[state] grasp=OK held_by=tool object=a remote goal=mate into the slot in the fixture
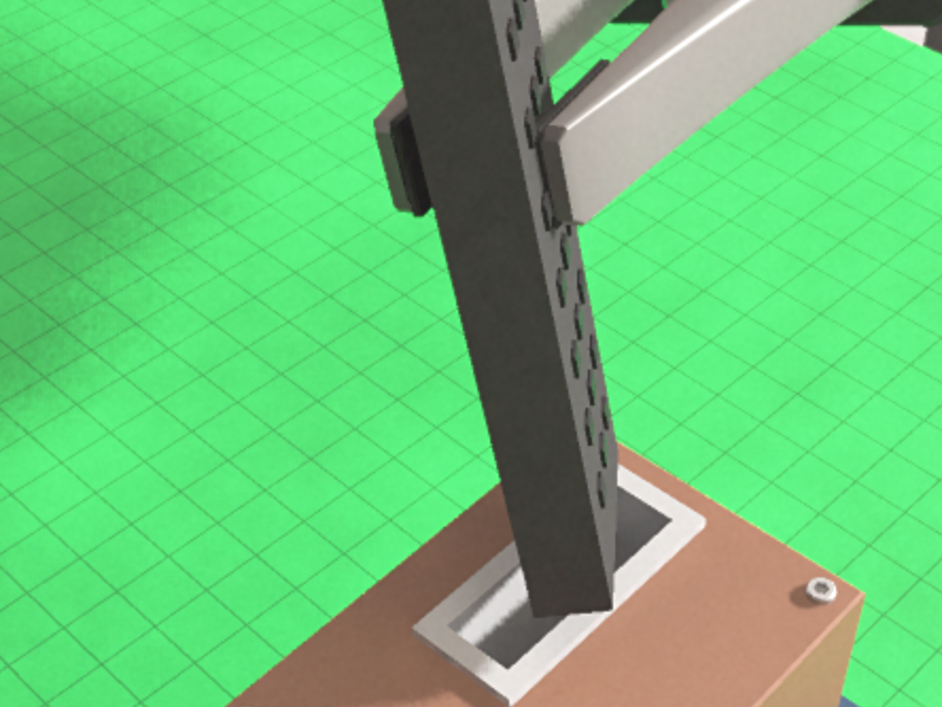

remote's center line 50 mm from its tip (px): (524, 275)
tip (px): (580, 536)

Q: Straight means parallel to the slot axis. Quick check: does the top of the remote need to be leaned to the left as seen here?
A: No.

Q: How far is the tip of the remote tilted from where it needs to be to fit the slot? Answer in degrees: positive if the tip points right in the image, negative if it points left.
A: +10.3°

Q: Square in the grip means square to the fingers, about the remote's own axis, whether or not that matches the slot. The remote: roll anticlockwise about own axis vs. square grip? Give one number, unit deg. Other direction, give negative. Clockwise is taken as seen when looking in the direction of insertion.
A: 23.5

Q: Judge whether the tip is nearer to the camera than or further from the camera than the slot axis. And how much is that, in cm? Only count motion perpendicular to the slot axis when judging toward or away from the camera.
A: further, 0.37 cm

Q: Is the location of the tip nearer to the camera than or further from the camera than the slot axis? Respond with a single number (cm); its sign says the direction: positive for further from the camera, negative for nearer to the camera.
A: 0.37

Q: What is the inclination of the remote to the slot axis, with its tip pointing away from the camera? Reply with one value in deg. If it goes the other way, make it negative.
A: -10.2

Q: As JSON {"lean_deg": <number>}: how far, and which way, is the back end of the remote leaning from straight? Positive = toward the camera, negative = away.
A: {"lean_deg": -10.2}

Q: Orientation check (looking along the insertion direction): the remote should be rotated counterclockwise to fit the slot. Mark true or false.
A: False

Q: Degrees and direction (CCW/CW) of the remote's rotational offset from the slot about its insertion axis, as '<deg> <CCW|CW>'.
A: 39.0 CCW
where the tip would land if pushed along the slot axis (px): (579, 554)
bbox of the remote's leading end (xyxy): [544, 464, 611, 617]
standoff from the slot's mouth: 0.46 cm
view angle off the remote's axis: 51.6°
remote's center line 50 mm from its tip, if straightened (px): (585, 306)
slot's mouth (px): (563, 571)
